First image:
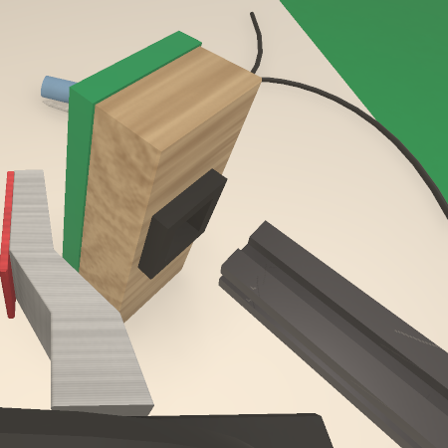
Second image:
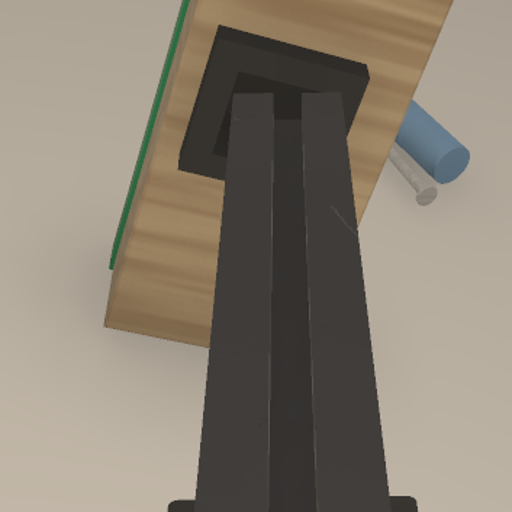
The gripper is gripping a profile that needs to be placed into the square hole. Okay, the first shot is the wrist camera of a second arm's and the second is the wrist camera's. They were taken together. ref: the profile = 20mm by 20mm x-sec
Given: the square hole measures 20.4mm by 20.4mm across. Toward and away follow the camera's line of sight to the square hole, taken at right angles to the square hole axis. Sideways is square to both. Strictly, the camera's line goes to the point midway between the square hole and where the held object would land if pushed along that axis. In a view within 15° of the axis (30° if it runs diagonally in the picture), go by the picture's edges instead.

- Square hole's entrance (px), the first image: [188, 230]
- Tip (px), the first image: [240, 254]
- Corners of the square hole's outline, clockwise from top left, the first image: [176, 229], [213, 198], [198, 231], [164, 262]
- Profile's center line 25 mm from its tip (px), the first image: [315, 314]
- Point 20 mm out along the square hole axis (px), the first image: [237, 270]
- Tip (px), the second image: [287, 140]
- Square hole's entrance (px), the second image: [272, 125]
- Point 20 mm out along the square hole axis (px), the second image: [275, 176]
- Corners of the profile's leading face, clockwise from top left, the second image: [233, 93], [341, 92], [339, 184], [237, 186]
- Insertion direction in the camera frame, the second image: [-0.06, -0.50, 0.86]
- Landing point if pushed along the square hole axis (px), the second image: [284, 94]
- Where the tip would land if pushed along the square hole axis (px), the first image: [193, 217]

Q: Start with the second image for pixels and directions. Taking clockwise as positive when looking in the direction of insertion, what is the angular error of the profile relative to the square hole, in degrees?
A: -18°

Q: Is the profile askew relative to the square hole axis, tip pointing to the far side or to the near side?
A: Far side

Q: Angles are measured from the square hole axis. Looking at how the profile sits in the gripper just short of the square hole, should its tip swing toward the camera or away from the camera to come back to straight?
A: Its tip should swing 2° toward the camera.

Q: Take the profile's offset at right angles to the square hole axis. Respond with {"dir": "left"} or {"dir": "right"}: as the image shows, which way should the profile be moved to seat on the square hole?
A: {"dir": "left"}

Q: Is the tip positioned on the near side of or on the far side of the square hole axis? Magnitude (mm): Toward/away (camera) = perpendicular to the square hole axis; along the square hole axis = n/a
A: Near side, 7.0 mm

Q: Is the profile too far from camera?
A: No

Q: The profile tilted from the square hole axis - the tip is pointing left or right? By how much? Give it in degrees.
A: Right, 2°

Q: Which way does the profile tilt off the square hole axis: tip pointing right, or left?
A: Right

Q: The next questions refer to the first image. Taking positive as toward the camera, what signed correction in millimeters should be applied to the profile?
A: -5.9 mm

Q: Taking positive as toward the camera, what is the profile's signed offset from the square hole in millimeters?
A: +5.9 mm
